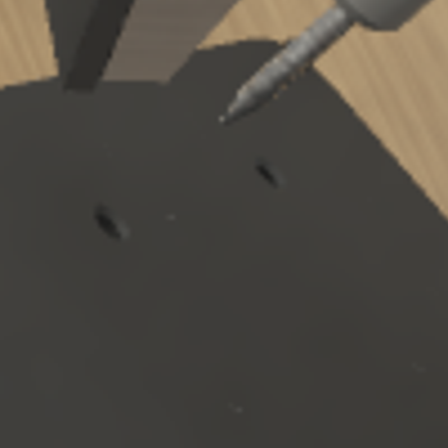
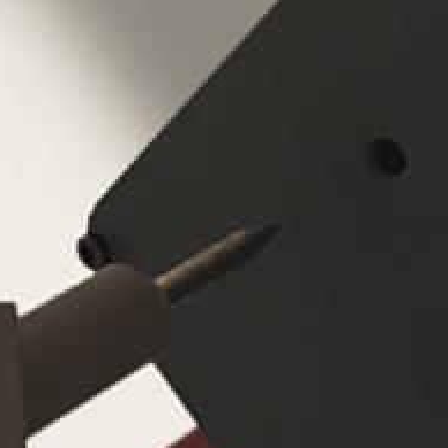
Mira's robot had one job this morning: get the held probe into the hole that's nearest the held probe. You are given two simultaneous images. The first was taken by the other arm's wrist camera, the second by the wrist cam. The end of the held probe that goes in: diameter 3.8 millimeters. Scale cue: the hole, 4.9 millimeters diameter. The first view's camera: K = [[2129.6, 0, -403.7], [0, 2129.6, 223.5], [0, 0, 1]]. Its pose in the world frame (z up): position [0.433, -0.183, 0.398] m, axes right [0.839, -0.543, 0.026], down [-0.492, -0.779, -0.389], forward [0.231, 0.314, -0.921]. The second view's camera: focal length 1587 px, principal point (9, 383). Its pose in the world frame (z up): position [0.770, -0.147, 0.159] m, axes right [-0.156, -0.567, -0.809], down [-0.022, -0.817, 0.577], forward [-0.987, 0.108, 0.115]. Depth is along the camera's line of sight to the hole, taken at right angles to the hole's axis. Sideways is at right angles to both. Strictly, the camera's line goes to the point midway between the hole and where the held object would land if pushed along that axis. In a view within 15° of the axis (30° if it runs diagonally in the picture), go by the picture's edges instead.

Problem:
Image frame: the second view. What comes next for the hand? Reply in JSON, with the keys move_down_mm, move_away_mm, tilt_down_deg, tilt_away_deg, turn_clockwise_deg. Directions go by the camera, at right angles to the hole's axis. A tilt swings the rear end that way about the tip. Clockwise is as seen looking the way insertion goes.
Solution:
{"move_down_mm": 0.0, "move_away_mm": 0.1, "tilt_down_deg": 0, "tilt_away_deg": 0, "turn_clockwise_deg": 0}
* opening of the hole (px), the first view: (111, 223)
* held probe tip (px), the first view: (221, 124)
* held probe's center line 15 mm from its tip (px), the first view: (303, 50)
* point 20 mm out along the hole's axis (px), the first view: (213, 132)
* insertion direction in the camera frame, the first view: [-0.54, 0.61, 0.58]
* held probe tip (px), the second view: (278, 225)
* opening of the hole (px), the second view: (386, 161)
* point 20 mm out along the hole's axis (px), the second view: (286, 221)
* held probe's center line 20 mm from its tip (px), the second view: (166, 292)
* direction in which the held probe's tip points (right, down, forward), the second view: [0.73, -0.44, 0.52]
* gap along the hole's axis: 21.5 mm
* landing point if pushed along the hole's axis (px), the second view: (386, 160)
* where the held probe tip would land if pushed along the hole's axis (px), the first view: (112, 223)
